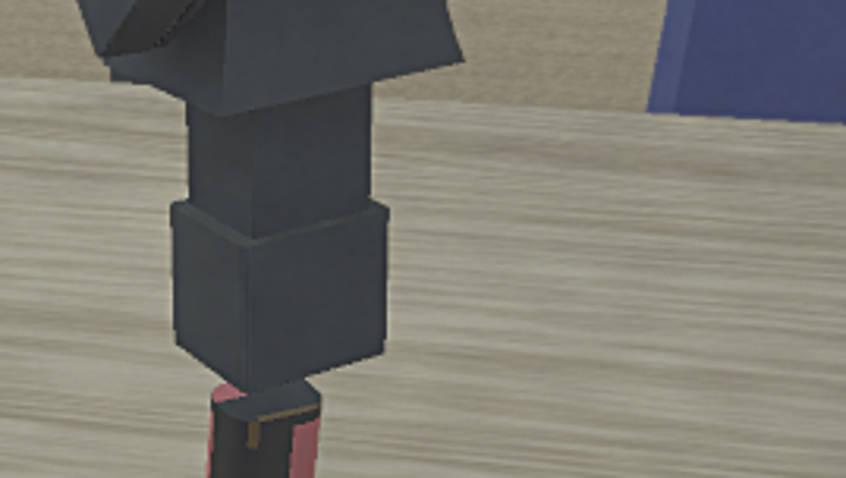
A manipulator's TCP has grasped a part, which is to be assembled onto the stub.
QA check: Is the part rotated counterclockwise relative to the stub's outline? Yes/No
Yes
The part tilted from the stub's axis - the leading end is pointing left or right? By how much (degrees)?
5° right
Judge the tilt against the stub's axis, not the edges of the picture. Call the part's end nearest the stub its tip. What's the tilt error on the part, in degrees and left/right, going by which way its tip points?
5° right
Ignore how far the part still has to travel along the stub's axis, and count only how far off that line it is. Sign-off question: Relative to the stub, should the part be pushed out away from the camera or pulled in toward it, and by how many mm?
Out away from the camera, 1.5 mm
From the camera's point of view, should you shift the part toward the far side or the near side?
The far side
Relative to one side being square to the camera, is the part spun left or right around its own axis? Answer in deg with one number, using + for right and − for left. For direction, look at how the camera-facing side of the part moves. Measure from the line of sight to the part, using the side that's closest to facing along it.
+35
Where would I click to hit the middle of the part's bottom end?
(277, 347)
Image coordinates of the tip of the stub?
(267, 396)
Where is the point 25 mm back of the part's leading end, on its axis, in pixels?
(277, 202)
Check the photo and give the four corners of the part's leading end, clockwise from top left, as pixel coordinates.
(170, 342), (306, 303), (390, 353), (245, 397)
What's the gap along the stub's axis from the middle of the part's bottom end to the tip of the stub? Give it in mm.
10.2 mm
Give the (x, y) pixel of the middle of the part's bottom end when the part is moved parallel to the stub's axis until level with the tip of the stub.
(272, 402)
